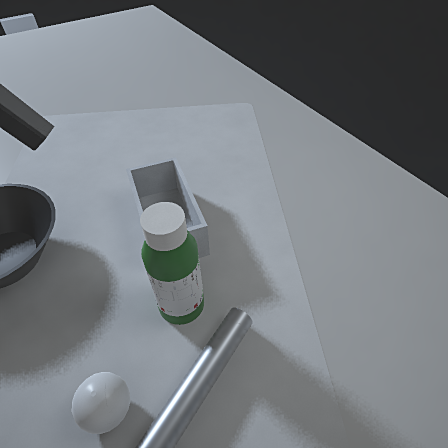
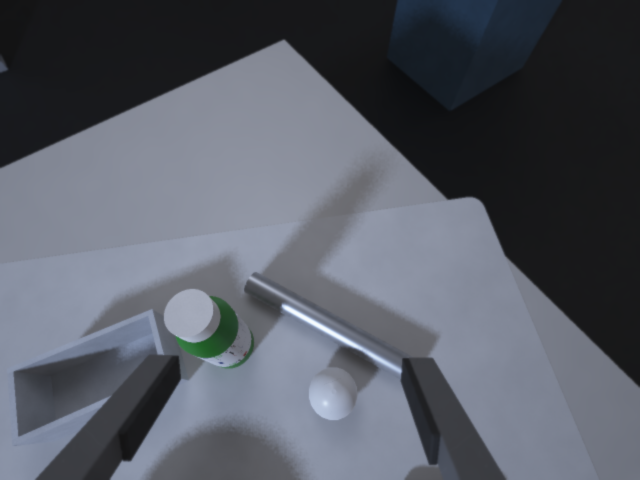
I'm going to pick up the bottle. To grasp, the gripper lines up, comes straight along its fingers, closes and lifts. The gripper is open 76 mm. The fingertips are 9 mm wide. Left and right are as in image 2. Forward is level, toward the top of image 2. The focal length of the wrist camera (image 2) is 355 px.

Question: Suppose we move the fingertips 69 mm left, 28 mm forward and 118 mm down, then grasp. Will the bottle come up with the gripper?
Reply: Yes
